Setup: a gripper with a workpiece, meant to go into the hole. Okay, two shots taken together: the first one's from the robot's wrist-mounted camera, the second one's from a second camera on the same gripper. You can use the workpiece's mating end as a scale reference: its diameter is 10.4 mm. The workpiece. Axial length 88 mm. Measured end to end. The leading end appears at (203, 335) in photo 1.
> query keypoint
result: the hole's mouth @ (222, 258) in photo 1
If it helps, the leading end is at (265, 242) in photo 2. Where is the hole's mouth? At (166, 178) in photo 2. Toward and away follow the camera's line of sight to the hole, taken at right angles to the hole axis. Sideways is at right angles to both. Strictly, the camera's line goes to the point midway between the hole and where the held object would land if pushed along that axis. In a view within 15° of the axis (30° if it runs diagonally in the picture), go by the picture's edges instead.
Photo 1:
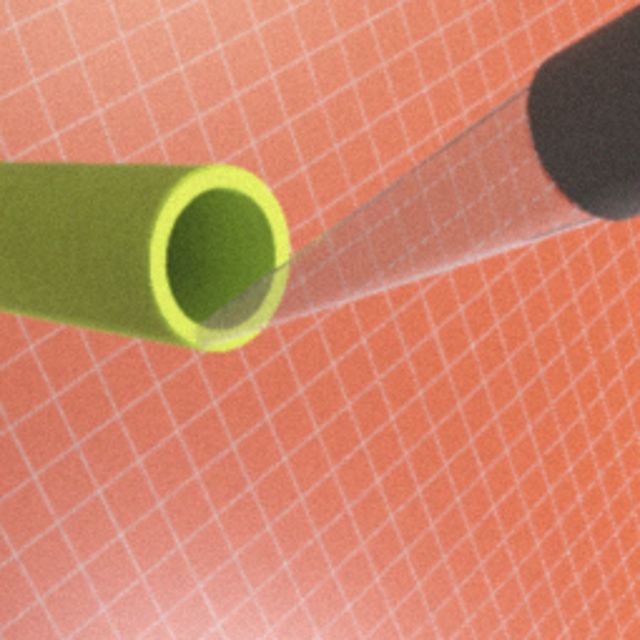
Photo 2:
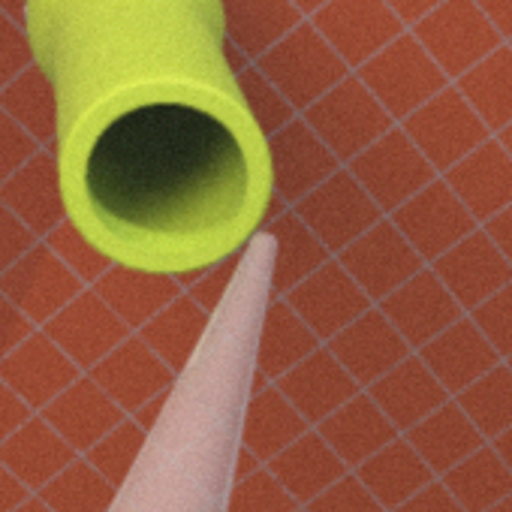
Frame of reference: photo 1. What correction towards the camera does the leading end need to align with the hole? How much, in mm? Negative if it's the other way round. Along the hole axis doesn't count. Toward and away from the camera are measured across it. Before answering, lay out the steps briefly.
Photo 1: leading end at (203, 335), hole at (222, 258)
Photo 2: leading end at (265, 242), hole at (166, 178)
Let g be the gap along the axis, d the offset away from photo 1's camera, and s the offset downward in photo 1
s ≈ 7.7 mm
In photo 1 it looks -1.2 mm out along the axis: 0.63 g + 0.77 d - 0.04 s = -1.2
In photo 2 it looks 7.3 mm out along the axis: 0.3 g - 0.95 d + 0.11 s = 7.3
Solving: g = 5.0 mm, d = -5.2 mm
So: -5.2
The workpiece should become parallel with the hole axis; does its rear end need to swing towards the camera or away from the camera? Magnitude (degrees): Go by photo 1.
12° away
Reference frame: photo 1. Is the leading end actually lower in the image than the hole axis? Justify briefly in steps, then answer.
Leading end at (203, 335), hole at (222, 258)
Gap along the axis ≈ 5.0 mm
Pushed straight in, it lands at (171, 330)
Its miss has a component of 77.6 px down in the image
Scale that way ≈ 10.07 px/mm
Offset = 77.6 / 10.07 = 7.7 mm
So: yes
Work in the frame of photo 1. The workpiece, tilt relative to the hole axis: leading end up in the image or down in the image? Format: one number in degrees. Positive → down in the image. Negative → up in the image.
+18
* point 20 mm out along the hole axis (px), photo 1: (363, 272)
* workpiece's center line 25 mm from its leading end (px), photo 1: (346, 263)
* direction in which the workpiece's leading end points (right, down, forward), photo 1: [-0.63, 0.34, 0.70]
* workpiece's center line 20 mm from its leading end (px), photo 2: (219, 374)
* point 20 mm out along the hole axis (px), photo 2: (185, 251)
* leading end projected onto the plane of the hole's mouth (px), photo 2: (258, 224)
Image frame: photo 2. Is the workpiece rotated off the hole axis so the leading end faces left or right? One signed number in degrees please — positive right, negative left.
+20
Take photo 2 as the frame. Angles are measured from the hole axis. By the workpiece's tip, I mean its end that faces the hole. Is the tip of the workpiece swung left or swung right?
It's swung right.
